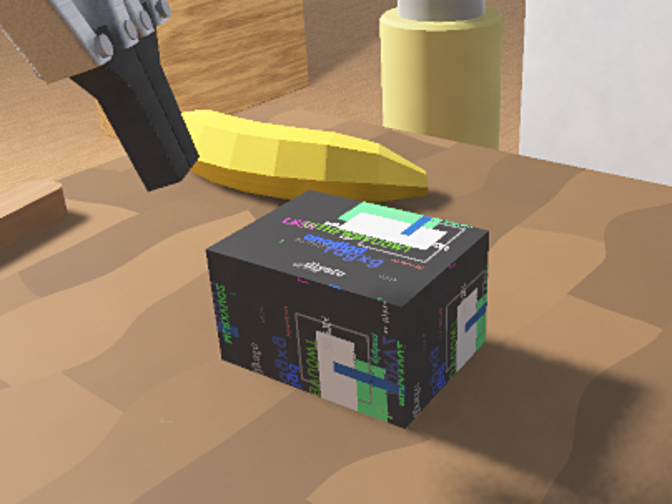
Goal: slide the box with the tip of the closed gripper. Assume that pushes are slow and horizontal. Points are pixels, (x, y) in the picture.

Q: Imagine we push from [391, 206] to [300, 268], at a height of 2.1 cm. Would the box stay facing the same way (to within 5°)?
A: No.
